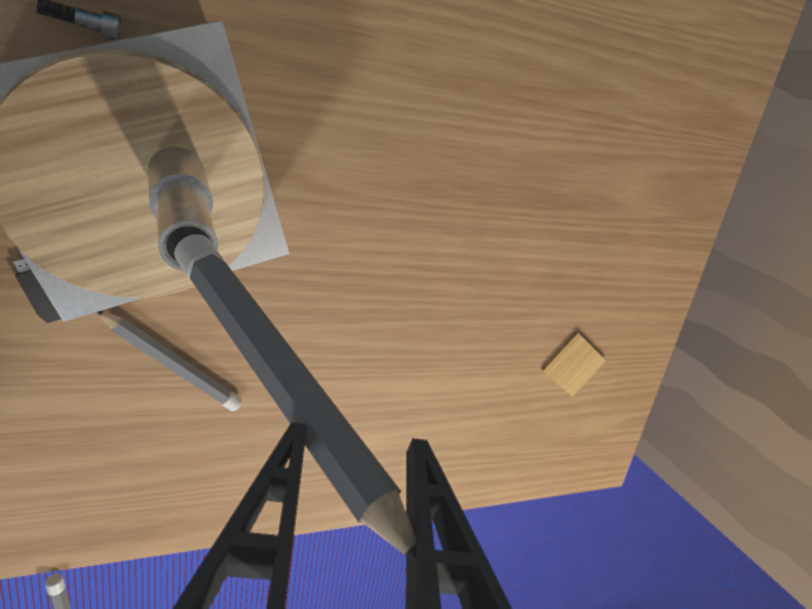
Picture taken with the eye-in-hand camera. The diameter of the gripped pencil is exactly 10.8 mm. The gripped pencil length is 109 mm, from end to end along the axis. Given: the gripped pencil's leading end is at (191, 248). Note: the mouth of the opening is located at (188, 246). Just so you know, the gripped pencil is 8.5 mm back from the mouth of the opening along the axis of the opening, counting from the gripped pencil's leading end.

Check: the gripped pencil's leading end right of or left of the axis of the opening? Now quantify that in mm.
Right, 1 mm
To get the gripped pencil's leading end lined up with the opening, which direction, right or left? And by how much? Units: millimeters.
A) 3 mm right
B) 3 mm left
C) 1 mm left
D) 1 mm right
C
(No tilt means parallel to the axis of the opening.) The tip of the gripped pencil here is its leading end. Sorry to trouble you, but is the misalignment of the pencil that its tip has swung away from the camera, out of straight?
No
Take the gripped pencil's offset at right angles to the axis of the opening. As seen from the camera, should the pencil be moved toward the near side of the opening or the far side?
far
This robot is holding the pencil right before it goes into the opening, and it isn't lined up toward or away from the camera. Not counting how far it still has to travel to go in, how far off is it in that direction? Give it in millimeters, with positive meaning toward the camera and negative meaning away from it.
+4 mm
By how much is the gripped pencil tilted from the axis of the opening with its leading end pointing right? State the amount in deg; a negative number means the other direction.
-17
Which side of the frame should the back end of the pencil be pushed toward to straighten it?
Left
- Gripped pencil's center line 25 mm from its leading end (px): (229, 299)
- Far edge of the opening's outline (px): (192, 265)
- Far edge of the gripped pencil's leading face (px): (192, 260)
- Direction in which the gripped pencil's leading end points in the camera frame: [-0.60, -0.60, 0.52]
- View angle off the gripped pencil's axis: 41°
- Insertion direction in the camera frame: [-0.37, -0.51, 0.77]
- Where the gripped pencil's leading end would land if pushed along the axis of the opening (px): (189, 235)
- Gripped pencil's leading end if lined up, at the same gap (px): (191, 259)
